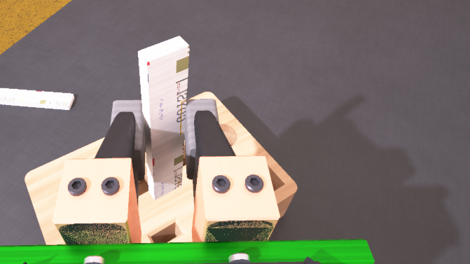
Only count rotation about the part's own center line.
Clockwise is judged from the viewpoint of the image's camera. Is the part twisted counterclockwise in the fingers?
yes

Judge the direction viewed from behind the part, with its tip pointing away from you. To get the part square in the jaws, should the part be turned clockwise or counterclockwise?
clockwise

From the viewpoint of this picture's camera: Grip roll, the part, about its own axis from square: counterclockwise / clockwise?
counterclockwise

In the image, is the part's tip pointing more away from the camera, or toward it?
away
